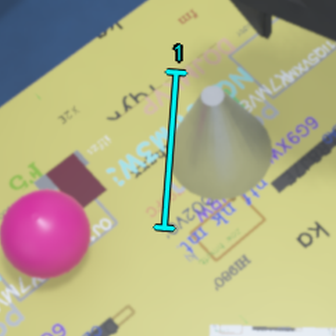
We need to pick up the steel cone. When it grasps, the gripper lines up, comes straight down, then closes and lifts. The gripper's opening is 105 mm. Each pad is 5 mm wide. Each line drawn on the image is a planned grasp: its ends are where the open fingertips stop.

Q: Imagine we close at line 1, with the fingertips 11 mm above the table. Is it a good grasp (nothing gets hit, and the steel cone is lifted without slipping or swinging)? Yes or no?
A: No
